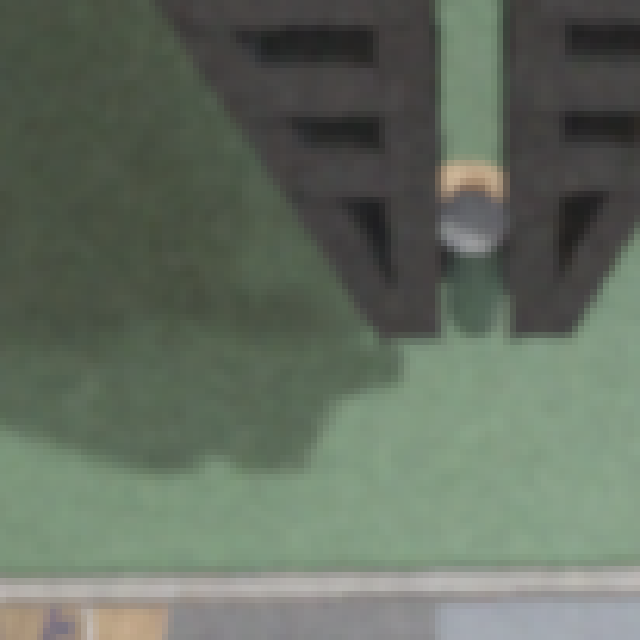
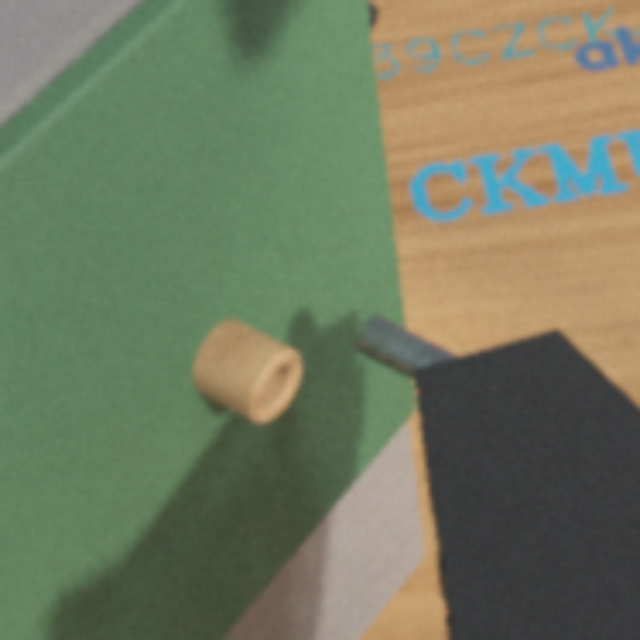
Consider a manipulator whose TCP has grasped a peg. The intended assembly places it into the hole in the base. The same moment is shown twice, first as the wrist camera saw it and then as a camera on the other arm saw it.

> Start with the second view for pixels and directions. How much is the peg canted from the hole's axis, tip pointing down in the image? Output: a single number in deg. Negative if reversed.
0
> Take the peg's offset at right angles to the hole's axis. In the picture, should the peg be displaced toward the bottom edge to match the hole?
Yes
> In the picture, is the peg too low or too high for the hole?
It's too high in the picture.
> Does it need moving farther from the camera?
No.
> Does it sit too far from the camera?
Yes.
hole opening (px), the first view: [467, 206]
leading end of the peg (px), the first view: [475, 313]
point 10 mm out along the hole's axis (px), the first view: [466, 171]
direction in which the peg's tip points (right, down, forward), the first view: [-0.01, 0.11, 0.99]
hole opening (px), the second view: [278, 387]
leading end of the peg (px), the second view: [368, 333]
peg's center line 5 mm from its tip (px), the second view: [407, 353]
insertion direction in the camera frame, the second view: [-0.83, -0.39, 0.40]
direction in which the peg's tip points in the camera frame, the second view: [-0.83, -0.39, 0.41]
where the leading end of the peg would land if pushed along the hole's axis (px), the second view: [338, 318]
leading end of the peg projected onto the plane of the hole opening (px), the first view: [475, 323]
